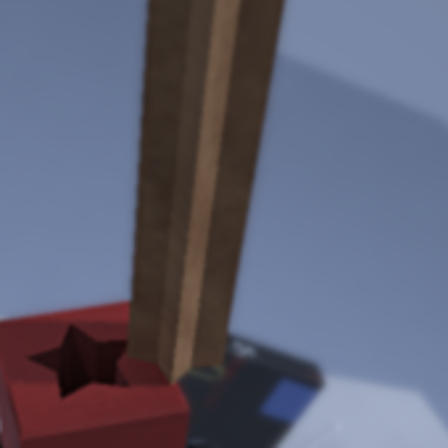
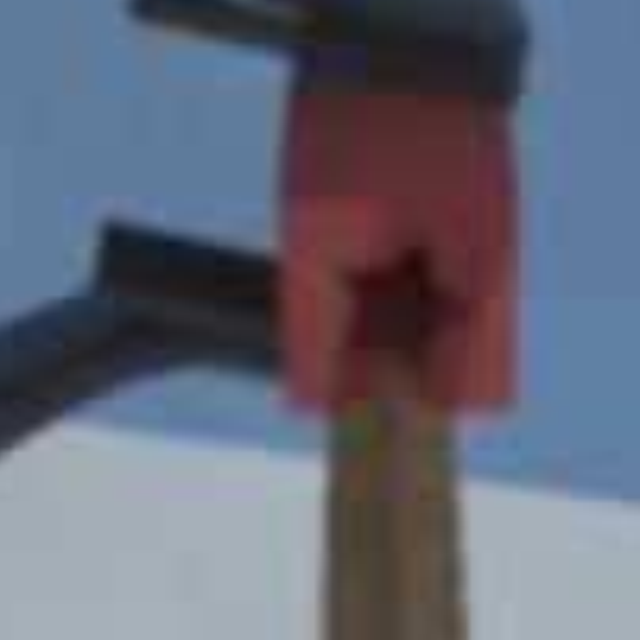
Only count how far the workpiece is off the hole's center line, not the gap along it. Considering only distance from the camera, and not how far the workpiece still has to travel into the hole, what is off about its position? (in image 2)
It is too far from the camera
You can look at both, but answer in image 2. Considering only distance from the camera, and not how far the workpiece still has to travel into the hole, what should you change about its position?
Move it closer to the camera
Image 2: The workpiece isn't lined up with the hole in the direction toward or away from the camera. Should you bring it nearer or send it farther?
Nearer
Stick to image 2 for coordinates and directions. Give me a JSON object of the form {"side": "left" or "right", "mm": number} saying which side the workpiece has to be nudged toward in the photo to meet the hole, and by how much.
{"side": "right", "mm": 0.7}
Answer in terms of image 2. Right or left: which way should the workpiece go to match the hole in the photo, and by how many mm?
Right, 0.7 mm
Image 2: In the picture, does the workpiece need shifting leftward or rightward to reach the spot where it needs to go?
It needs shifting rightward.
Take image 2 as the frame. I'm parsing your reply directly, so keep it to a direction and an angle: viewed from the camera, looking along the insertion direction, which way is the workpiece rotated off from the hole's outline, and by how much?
counterclockwise 14°
